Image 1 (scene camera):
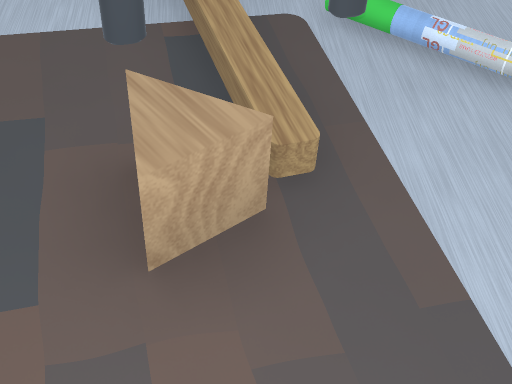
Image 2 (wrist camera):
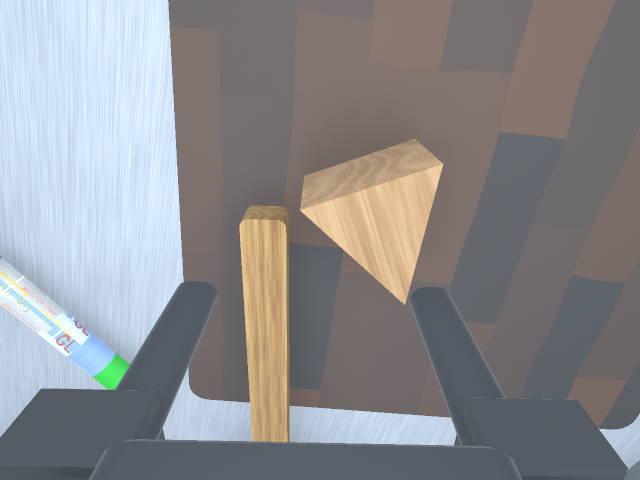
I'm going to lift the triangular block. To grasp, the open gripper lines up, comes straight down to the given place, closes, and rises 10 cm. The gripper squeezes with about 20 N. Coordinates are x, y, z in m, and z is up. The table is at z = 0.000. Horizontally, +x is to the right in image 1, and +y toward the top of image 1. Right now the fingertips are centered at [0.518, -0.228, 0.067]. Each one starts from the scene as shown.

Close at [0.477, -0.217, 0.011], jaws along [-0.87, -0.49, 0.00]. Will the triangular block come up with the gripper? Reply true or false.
false

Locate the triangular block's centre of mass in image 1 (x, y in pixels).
[181, 167]

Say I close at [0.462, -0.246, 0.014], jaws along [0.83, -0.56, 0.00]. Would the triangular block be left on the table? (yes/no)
yes

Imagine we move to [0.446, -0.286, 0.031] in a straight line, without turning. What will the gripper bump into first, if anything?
The triangular block
